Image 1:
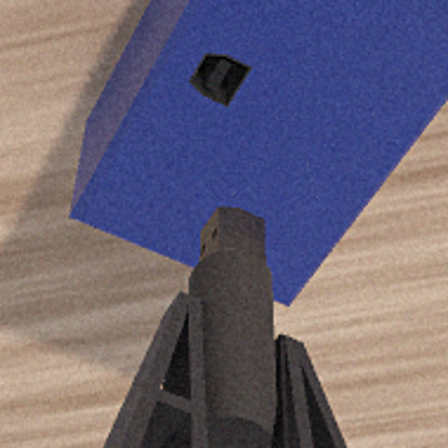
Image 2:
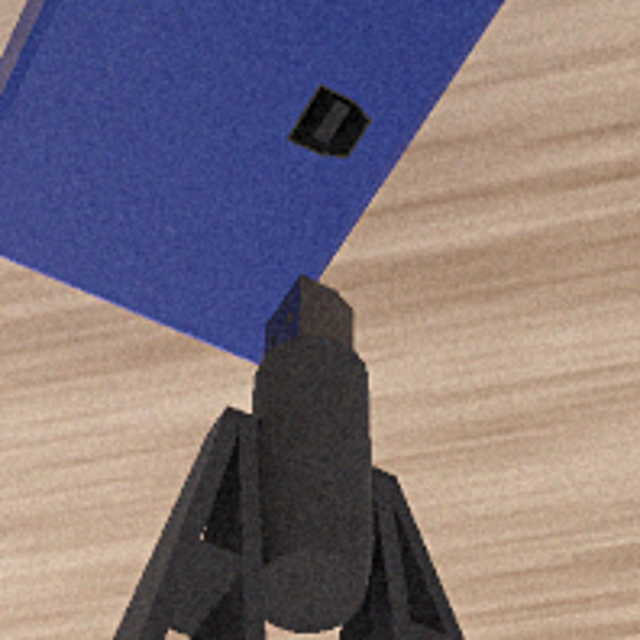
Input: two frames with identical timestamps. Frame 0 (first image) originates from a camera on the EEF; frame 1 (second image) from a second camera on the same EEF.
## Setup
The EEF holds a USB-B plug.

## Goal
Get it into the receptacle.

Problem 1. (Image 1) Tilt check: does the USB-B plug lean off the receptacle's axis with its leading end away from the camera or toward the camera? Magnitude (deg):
1° toward
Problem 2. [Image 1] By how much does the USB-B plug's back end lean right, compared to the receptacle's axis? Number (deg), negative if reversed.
0
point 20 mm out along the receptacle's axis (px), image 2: (332, 210)
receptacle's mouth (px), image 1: (218, 77)
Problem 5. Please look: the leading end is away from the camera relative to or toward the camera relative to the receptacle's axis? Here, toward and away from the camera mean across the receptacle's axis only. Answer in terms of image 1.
away
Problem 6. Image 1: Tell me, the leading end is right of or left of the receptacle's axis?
right
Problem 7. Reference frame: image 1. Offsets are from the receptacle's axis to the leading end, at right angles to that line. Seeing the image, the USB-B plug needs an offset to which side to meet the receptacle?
The left
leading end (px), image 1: (230, 226)
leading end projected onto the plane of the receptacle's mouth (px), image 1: (232, 82)
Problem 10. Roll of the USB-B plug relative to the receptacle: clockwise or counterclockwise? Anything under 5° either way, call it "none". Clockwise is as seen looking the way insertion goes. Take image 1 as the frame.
none
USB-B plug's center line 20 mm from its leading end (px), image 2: (310, 428)
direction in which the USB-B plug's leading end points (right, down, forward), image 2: [0.00, -0.64, 0.77]
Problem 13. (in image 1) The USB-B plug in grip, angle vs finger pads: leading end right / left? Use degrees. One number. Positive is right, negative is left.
-1
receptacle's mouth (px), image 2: (331, 125)
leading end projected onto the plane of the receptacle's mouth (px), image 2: (313, 119)
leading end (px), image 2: (311, 311)
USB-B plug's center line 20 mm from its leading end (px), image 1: (230, 317)
